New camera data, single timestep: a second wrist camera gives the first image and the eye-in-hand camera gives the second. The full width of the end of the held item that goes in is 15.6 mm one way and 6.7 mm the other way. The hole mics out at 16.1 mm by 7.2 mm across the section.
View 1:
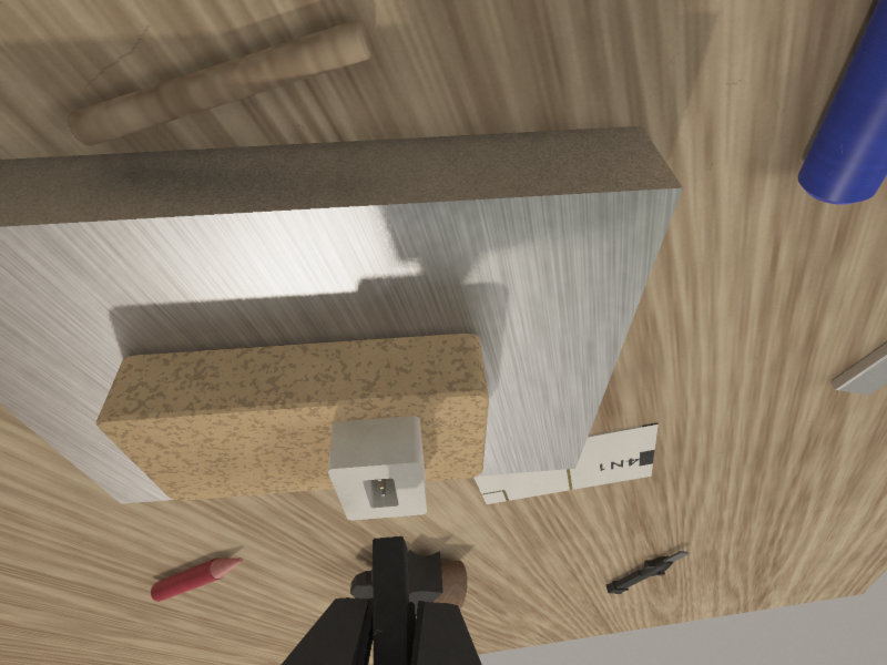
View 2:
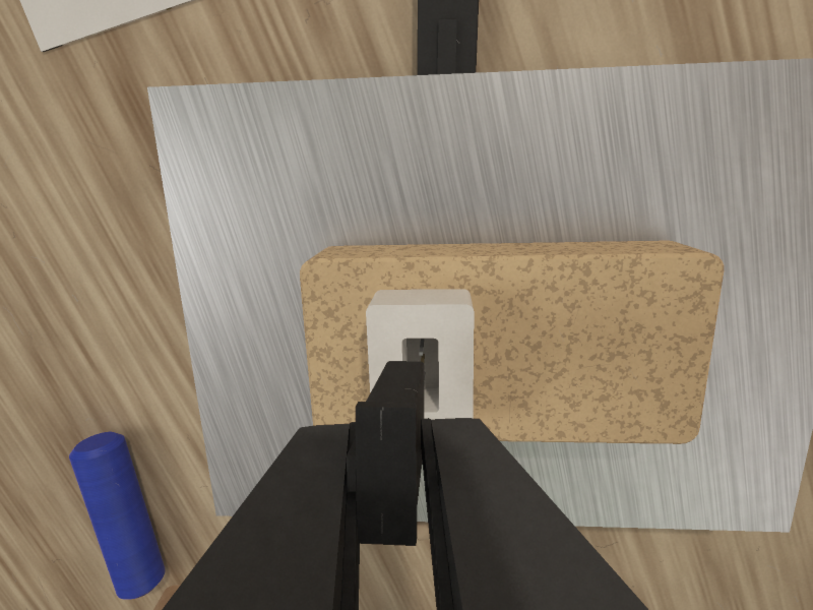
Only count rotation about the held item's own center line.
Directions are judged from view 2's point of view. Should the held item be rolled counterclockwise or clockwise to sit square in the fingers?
counterclockwise
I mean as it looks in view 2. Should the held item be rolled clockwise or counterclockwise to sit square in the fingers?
counterclockwise
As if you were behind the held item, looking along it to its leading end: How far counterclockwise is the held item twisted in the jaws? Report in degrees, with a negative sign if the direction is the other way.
-2
